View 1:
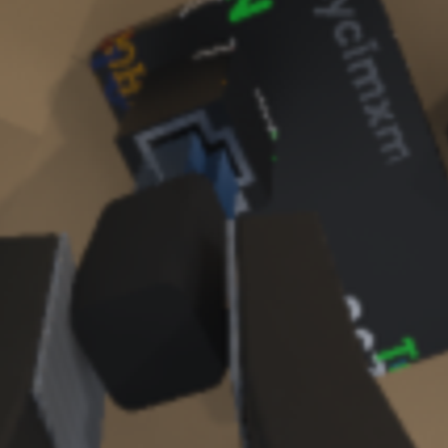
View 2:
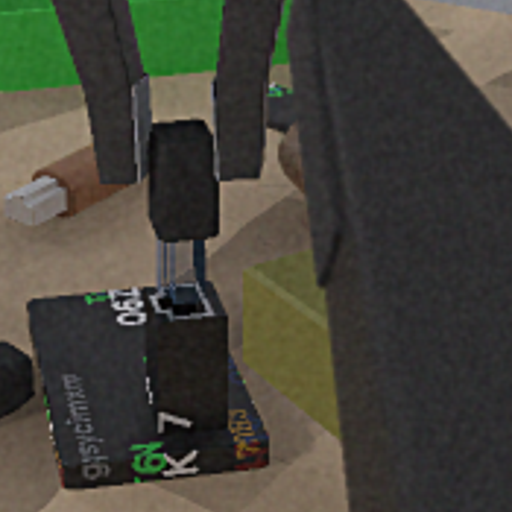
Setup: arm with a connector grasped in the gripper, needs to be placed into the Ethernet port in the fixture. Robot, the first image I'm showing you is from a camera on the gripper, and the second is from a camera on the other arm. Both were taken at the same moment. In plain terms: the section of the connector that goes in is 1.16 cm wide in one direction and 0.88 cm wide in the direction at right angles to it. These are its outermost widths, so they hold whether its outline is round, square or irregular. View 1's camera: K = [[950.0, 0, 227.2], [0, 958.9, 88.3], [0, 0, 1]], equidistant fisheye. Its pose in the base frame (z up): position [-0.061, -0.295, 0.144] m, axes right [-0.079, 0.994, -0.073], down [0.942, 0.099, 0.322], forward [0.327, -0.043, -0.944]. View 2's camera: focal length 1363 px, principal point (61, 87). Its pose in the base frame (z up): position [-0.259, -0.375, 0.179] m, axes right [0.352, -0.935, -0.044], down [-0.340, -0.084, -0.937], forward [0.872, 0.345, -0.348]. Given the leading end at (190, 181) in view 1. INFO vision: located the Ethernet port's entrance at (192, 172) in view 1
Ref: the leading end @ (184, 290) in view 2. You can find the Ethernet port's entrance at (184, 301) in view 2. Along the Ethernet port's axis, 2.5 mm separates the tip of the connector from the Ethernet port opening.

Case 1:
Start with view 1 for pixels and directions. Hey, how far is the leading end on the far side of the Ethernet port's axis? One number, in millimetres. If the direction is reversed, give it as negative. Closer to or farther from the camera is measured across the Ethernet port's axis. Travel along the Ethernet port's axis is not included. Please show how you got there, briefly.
View 1: leading end at (190, 181), Ethernet port at (192, 172)
View 2: leading end at (184, 290), Ethernet port at (184, 301)
Let g be the gap along the axis, d the offset away from view 1's camera, and s the offset to the right in view 1
s ≈ 0.1 mm
In view 1 it looks 1.1 mm out along the axis: 0.42 g + 0.91 d = 1.1
In view 2 it looks 2.2 mm out along the axis: 0.87 g + 0.44 d + 0.21 s = 2.2
Solving: g = 2.5 mm, d = 0.1 mm
Final answer: 0.1
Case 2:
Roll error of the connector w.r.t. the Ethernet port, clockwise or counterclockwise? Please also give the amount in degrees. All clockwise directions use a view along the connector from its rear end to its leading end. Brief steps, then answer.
Across its leading end, its midline runs from (158, 193) to (222, 169)
Matched to the Ethernet port, that would run from (158, 193) to (222, 169)
So it's rolled about 0°
Final answer: 0 deg
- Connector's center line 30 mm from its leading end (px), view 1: (156, 311)
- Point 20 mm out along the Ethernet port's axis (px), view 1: (172, 248)
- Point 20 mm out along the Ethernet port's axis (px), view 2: (183, 216)
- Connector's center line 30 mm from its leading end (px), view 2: (182, 161)
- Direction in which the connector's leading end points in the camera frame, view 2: [0.04, 0.94, 0.35]
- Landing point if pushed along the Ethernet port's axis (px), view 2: (184, 300)
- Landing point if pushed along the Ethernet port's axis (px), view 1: (192, 173)
